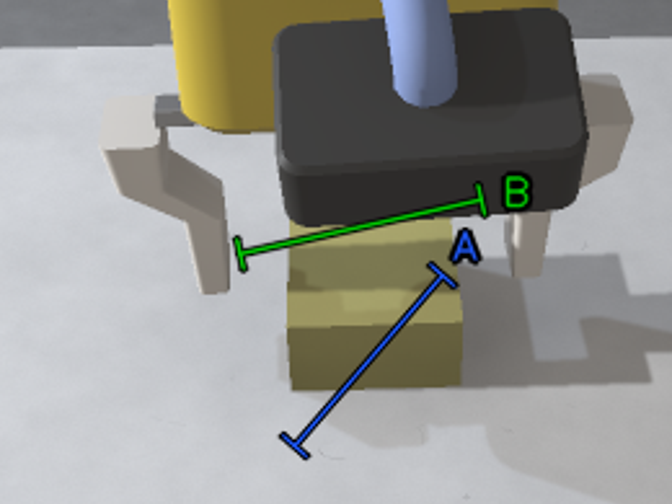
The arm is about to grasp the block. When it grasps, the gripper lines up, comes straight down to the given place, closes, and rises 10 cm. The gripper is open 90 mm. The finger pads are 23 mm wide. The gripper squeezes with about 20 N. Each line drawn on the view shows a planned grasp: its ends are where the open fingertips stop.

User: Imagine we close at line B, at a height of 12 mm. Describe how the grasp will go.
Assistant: It slips out as the fingers close.
